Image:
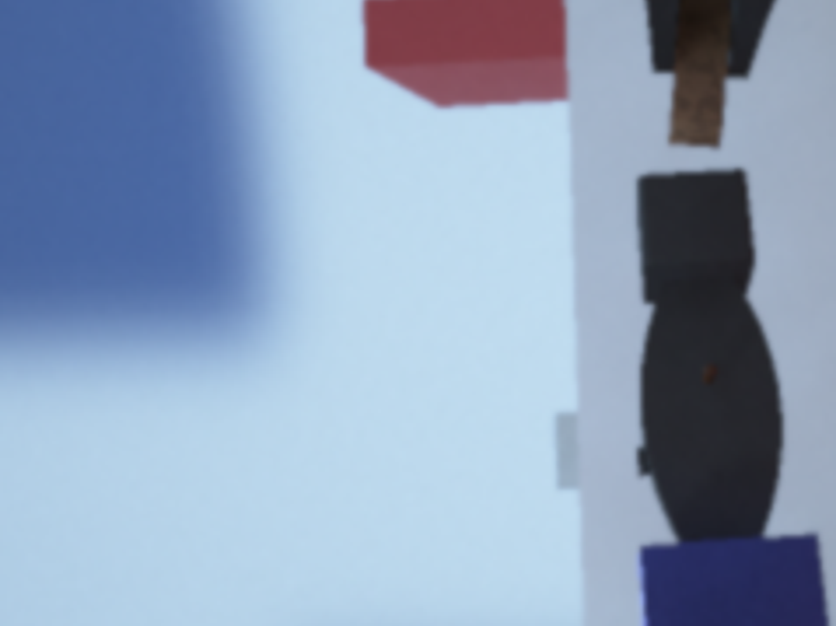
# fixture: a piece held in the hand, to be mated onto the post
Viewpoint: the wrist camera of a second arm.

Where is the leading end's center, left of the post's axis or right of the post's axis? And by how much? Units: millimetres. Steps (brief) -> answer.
Leading end at (689, 194), post at (695, 134)
Gap along the axis ≈ 6.9 mm
Pushed straight on, it lands at (693, 142)
Its miss has a component of 1.7 px left
Scale that way ≈ 8.38 px/mm
Offset = 1.7 / 8.38 = 0.2 mm
Answer: 0.2 mm left
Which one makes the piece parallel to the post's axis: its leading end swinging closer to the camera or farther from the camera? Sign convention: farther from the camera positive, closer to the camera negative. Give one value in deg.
0
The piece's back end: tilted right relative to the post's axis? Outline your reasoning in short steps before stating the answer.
Leading end at (689, 194)
30 mm back along its center line: (712, 442)
If it were straight, that would be at (671, 442)
The difference has a component of 41.1 px right
At about 9.16 px/mm, that's 41.1 / 9.16 = 4.5 mm
Its back end leans asin(4.5 / 30) = 9° that way, so its leading end points left
Answer: yes
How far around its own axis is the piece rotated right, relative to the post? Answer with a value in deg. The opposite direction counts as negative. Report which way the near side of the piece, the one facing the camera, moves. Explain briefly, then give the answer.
Across its leading end, its midline runs from (636, 197) to (741, 190)
Matched to the post, that would run from (636, 197) to (741, 190)
So it's rolled about 0°
Answer: 0
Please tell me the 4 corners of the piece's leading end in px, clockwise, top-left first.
(636, 173), (746, 166), (737, 213), (636, 219)
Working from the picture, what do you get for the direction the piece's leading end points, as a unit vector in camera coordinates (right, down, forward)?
[-0.07, -0.94, 0.34]
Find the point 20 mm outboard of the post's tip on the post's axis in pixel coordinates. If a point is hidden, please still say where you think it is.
(683, 292)
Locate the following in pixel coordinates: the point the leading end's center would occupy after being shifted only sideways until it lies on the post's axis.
(691, 186)
